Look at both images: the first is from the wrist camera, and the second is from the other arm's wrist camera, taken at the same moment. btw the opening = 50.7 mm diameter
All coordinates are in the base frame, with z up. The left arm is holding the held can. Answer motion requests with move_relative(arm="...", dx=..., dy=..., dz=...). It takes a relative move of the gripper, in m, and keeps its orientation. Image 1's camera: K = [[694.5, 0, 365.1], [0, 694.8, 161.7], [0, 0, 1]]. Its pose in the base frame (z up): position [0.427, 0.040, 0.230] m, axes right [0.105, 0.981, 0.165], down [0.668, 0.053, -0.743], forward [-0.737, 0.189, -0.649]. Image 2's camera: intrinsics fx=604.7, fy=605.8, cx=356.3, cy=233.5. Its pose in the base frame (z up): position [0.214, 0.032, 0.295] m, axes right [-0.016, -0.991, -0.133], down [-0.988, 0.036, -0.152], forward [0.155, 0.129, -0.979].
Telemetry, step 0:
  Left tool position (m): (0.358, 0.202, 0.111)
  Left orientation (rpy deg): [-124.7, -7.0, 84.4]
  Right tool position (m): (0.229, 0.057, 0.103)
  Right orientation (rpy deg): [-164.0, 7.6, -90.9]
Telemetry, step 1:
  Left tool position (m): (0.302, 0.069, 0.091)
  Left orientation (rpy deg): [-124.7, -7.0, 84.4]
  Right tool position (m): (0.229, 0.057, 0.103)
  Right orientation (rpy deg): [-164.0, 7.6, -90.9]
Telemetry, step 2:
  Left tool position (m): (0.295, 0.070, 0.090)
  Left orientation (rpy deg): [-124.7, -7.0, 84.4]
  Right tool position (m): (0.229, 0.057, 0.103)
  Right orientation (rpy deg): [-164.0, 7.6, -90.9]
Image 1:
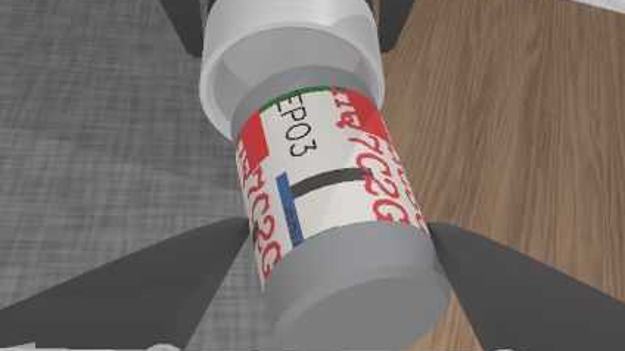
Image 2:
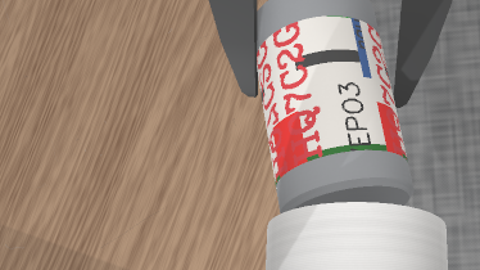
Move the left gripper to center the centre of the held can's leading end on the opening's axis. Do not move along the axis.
move_relative(arm="left", dx=0.000, dy=-0.003, dz=0.002)

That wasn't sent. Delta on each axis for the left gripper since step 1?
(-0.007, 0.001, -0.001)
